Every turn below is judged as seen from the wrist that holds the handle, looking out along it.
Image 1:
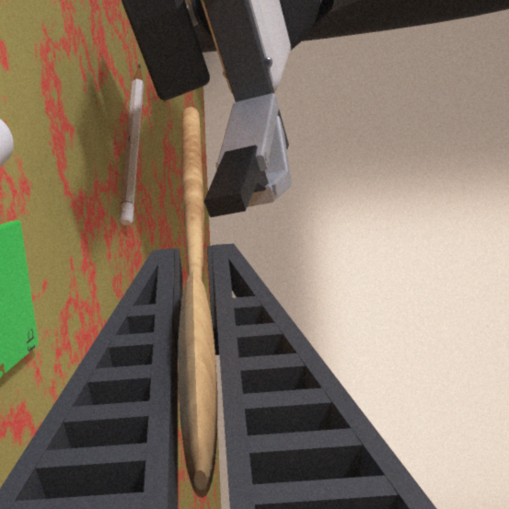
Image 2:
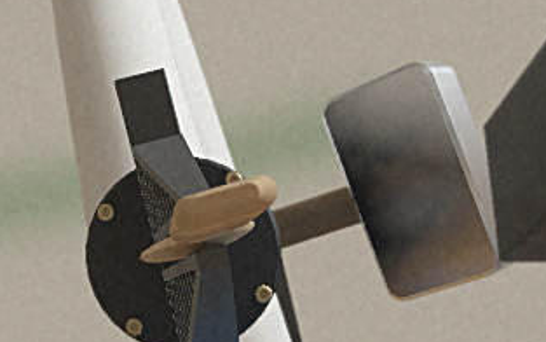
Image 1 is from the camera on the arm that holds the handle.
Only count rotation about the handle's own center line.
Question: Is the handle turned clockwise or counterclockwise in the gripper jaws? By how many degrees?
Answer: Clockwise, 2°
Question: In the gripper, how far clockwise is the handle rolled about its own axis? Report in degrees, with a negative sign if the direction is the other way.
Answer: +2
